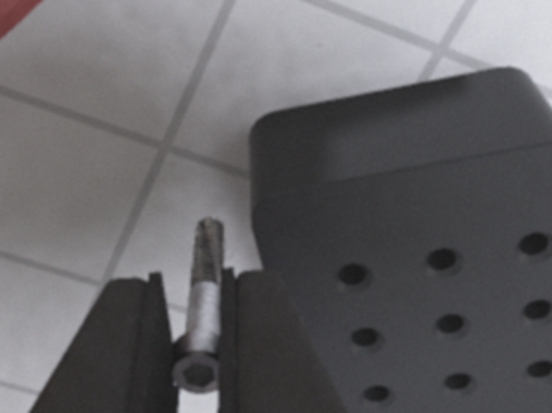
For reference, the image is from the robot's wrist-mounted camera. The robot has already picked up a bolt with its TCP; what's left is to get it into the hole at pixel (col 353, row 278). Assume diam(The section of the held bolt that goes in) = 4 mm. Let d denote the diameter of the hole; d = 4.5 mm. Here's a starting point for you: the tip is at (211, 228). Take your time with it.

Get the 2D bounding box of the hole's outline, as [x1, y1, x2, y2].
[338, 267, 367, 289]
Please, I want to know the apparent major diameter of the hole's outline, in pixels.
29 px
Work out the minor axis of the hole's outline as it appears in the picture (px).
21 px
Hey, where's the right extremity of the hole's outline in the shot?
(367, 277)
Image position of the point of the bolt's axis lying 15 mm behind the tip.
(204, 308)
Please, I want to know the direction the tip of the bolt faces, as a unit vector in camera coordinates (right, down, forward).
[0.02, -0.45, 0.89]
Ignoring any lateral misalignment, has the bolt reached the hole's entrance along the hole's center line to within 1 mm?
no
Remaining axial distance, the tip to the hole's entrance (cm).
1.29 cm
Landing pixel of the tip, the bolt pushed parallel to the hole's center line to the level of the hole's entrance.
(213, 171)
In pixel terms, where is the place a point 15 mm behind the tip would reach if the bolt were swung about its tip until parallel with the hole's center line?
(207, 313)
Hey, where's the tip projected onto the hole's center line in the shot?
(365, 341)
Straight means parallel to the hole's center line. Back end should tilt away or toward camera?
away
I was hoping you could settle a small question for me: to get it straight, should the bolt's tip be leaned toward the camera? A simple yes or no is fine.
Yes
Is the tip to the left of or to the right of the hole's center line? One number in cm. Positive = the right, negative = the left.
-1.94
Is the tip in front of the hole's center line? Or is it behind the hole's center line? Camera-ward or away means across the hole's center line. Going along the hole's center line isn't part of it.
in front
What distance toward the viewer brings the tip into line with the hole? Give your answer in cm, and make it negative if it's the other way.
-2.25
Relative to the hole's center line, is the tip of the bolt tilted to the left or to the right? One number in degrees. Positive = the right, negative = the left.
1
